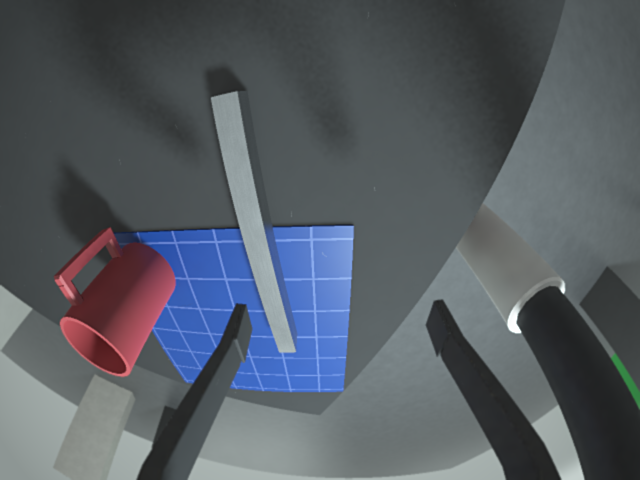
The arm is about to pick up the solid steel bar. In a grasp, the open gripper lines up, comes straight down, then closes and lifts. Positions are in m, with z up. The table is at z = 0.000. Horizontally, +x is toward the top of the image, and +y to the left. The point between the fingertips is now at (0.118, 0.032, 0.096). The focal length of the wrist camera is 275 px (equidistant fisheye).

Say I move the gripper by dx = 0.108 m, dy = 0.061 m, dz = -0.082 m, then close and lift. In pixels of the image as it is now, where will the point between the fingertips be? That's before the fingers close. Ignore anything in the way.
(239, 86)

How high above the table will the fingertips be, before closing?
0.015 m

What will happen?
It swings in the fingers, since they grip too far from its center of mass.

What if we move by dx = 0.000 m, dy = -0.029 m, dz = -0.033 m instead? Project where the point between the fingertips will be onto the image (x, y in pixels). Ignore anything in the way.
(385, 276)

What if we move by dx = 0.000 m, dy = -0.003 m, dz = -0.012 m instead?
(344, 301)

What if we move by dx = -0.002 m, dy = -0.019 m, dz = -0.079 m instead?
(360, 239)

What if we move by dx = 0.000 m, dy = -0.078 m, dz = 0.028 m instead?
(498, 345)

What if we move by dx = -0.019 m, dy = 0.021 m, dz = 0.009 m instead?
(301, 354)

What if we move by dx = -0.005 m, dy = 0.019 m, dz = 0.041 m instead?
(299, 395)

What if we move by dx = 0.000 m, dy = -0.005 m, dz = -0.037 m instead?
(345, 272)
